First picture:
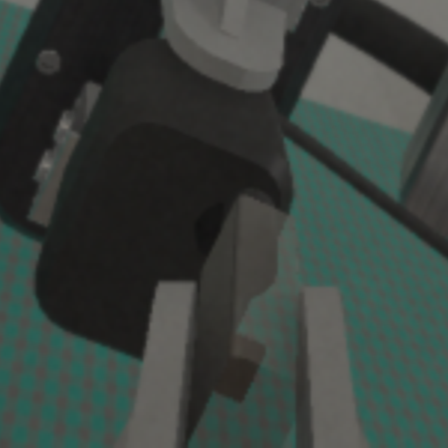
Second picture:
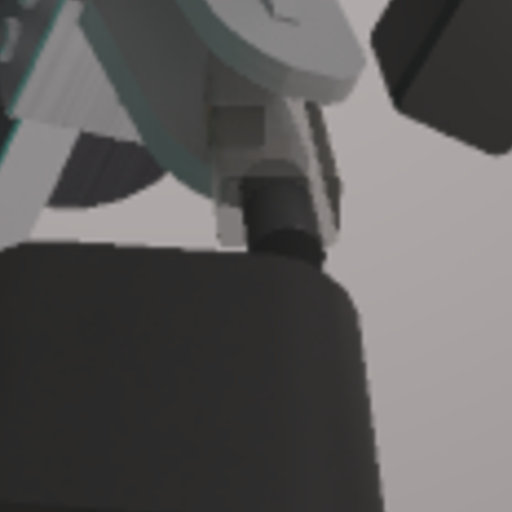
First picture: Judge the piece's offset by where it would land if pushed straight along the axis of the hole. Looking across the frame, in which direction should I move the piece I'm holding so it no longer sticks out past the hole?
To the left.
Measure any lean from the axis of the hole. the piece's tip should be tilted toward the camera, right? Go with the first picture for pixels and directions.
no
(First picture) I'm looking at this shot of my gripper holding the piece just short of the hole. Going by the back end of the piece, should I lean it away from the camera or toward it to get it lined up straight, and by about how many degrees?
Toward the camera, 2°
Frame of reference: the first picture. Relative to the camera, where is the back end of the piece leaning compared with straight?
Away from the camera
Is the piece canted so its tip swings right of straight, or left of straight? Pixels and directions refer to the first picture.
Right
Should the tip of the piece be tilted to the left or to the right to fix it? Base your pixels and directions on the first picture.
The tip should be tilted to the left.
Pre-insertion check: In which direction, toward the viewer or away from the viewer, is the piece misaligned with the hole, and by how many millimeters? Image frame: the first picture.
Toward the viewer, 4.9 mm
